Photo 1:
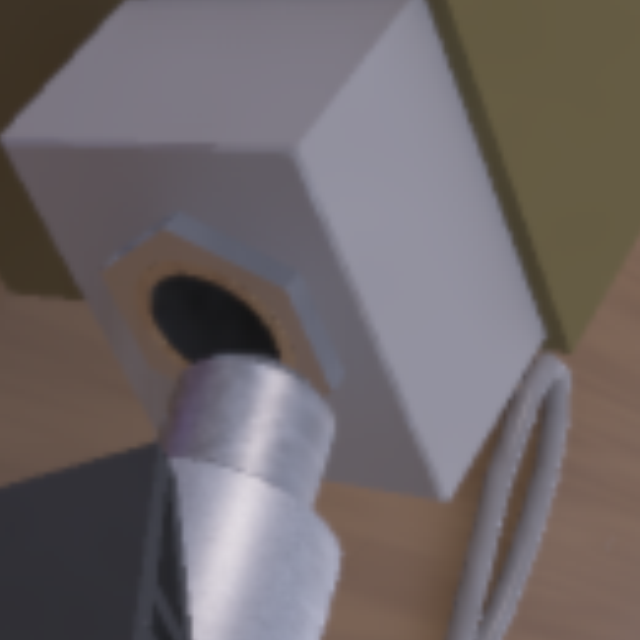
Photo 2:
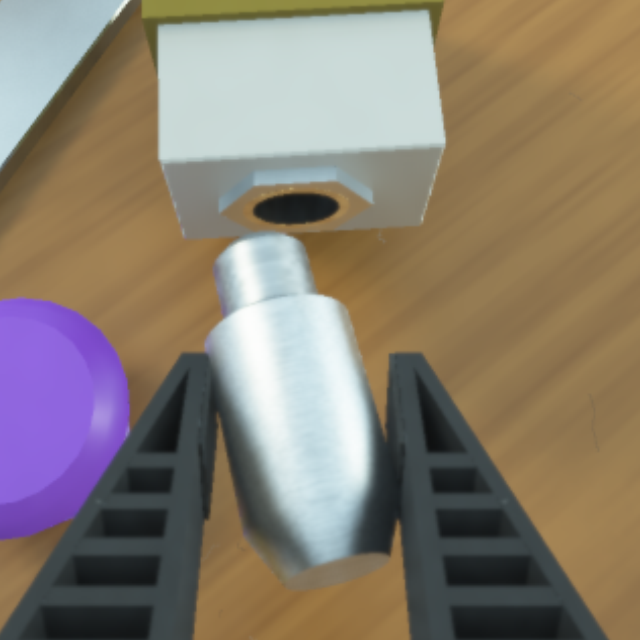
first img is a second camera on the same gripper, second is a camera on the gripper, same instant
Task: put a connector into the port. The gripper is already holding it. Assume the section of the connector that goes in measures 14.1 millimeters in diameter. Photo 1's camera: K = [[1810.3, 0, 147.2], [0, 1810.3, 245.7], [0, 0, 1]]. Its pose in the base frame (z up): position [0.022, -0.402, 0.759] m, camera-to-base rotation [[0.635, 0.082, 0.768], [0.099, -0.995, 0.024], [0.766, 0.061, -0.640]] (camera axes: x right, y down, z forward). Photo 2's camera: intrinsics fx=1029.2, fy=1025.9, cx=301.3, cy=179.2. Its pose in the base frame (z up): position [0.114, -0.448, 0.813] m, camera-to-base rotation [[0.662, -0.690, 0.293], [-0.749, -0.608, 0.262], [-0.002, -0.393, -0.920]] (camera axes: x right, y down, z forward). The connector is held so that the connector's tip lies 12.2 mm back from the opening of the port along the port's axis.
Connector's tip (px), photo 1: (260, 388)
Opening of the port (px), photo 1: (213, 331)
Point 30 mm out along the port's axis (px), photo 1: (42, 562)
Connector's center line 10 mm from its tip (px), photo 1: (228, 486)
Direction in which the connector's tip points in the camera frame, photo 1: [0.30, -0.77, 0.56]
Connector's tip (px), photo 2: (256, 249)
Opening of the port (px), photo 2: (296, 209)
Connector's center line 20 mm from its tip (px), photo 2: (286, 370)
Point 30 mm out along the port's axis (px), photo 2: (307, 386)
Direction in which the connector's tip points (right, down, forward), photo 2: [-0.23, -0.81, 0.54]
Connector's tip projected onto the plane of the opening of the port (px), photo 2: (252, 174)
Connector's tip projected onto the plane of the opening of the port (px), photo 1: (327, 293)

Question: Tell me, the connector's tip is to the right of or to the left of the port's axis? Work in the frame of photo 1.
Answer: Right

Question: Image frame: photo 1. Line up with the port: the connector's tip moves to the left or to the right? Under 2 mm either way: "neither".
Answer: Left

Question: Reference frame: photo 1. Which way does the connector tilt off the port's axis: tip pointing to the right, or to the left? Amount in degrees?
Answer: Left, 14°

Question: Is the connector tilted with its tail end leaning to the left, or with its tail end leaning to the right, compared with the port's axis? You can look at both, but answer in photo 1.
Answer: Right

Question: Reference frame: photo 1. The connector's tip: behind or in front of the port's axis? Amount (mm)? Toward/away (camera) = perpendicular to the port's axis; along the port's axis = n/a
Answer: In front, 15.8 mm

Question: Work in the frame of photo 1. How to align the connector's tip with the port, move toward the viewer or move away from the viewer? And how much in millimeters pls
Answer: Away, 15.8 mm

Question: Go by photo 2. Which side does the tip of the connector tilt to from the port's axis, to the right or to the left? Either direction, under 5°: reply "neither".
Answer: Left
